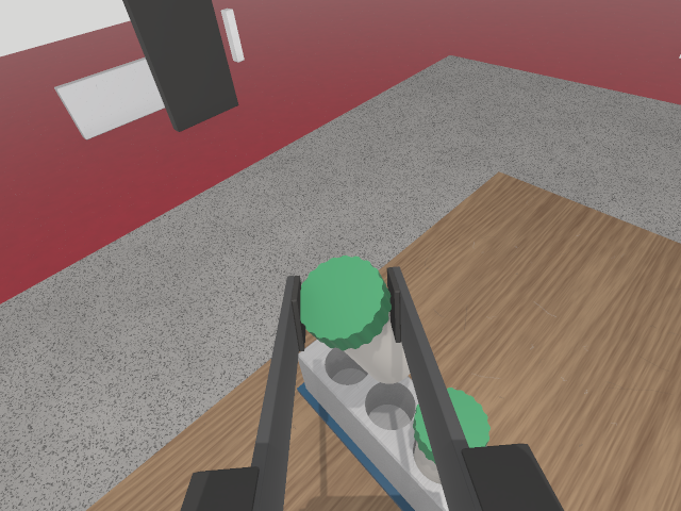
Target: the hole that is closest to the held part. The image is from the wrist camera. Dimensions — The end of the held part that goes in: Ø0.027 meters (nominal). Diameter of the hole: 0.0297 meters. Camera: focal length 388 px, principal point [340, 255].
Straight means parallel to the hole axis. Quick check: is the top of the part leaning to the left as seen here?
Yes.

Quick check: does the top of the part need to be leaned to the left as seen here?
No.

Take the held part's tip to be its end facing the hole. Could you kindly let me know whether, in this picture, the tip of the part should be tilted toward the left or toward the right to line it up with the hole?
The tip should be tilted toward the left.

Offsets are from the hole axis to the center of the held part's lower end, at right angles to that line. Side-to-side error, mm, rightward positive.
-1.4 mm

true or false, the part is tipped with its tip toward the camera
false

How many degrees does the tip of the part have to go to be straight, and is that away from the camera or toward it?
14°, toward the camera

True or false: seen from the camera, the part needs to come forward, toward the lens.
True

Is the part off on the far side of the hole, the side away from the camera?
Yes
